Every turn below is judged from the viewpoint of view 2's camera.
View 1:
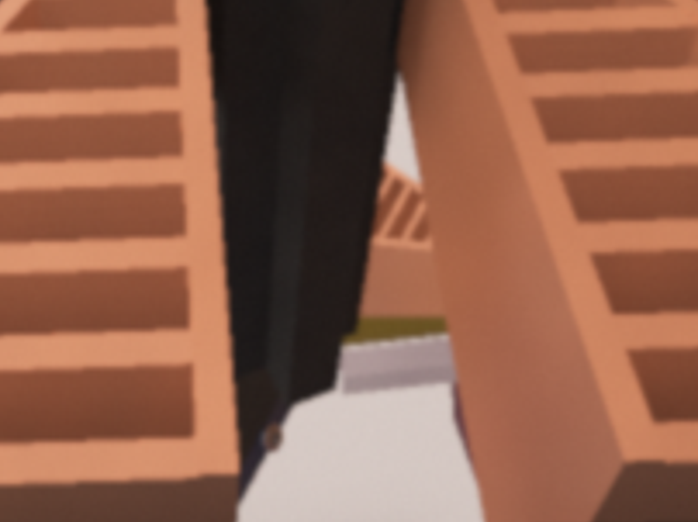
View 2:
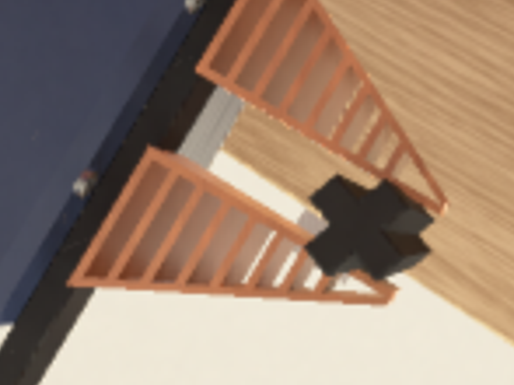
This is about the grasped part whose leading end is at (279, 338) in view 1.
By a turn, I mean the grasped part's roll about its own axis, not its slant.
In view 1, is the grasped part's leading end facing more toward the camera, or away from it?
away

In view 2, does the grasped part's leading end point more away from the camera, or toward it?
toward

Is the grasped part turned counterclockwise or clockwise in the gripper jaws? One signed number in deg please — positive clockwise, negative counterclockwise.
20
